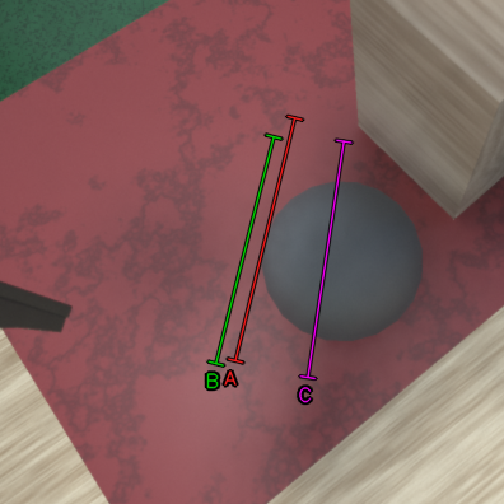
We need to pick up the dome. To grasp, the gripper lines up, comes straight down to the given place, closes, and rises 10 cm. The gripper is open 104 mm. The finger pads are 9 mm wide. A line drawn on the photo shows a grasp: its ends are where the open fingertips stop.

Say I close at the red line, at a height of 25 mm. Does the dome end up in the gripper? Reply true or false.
false
